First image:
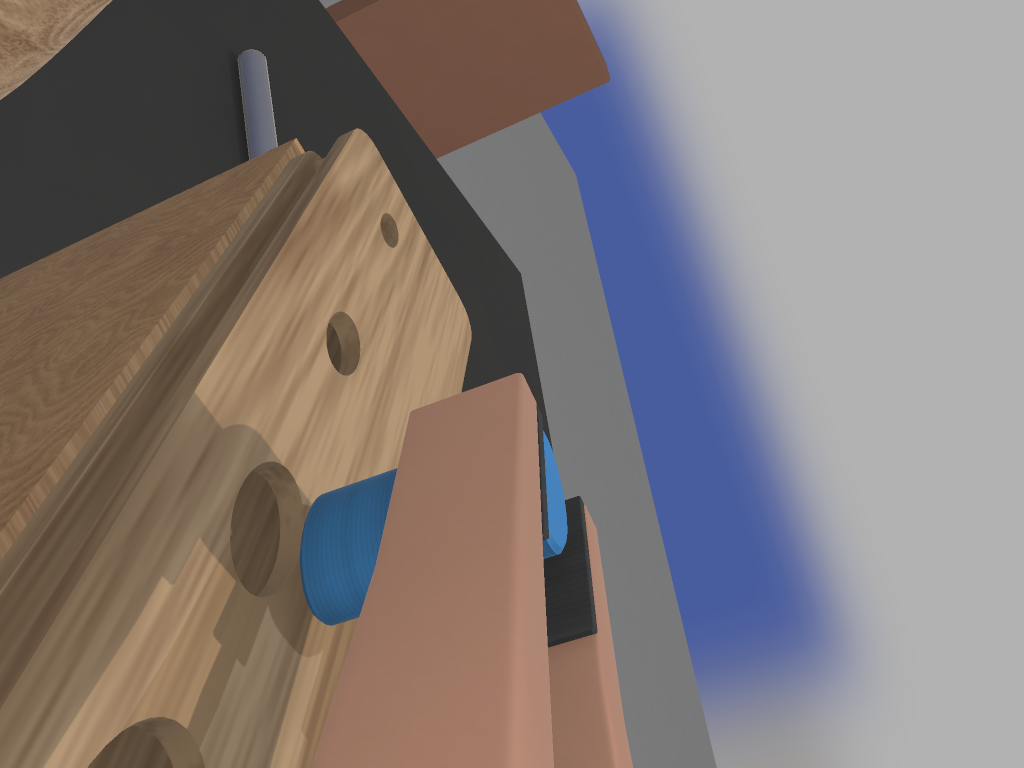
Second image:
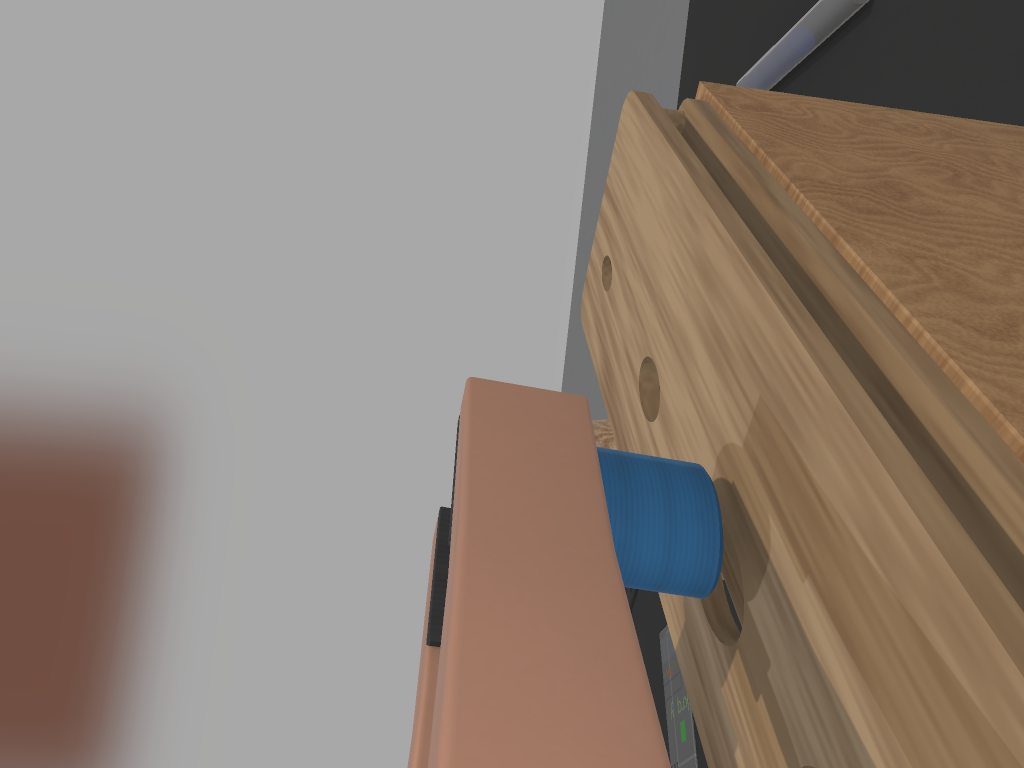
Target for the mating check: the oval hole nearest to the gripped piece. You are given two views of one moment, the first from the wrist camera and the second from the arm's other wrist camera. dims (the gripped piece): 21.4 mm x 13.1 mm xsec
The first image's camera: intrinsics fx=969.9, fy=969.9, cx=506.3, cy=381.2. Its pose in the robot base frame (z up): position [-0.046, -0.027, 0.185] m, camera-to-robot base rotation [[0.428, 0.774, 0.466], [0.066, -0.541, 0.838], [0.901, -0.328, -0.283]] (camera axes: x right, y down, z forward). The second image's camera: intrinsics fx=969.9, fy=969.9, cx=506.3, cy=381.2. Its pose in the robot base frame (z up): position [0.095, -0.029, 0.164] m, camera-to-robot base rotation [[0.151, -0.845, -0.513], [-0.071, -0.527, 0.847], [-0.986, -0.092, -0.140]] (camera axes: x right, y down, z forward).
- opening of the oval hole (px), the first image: (269, 526)
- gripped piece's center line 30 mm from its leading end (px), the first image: (542, 485)

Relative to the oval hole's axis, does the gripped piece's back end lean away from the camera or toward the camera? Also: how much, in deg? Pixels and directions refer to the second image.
away, 1 degree

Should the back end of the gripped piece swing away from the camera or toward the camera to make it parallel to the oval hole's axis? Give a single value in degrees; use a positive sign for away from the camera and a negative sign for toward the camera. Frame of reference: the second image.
-1
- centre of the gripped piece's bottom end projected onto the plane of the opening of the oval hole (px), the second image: (732, 531)
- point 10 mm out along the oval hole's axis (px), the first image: (336, 503)
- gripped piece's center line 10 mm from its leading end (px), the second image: (625, 516)
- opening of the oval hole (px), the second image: (717, 574)

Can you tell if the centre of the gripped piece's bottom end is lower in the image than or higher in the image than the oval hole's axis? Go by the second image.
higher

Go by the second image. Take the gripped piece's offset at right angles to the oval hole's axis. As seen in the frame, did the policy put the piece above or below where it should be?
Above
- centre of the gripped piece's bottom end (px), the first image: (326, 557)
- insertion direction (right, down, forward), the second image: [0.99, 0.09, 0.14]

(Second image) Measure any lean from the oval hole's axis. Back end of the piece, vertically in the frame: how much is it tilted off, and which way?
5°, up

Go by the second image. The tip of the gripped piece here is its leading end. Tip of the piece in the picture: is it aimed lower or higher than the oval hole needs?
lower
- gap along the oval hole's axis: 4 mm

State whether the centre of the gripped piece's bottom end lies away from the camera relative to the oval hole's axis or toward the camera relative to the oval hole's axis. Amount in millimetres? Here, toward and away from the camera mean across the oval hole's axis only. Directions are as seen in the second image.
toward, 5 mm
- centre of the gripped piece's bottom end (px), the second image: (702, 528)
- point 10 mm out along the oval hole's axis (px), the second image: (643, 569)
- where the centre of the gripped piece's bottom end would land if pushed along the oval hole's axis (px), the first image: (300, 566)

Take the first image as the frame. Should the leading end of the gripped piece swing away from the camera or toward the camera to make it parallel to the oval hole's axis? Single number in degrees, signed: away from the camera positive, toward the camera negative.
+5

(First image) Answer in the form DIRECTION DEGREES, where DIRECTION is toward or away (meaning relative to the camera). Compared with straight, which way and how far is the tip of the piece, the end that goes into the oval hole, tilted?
toward 5
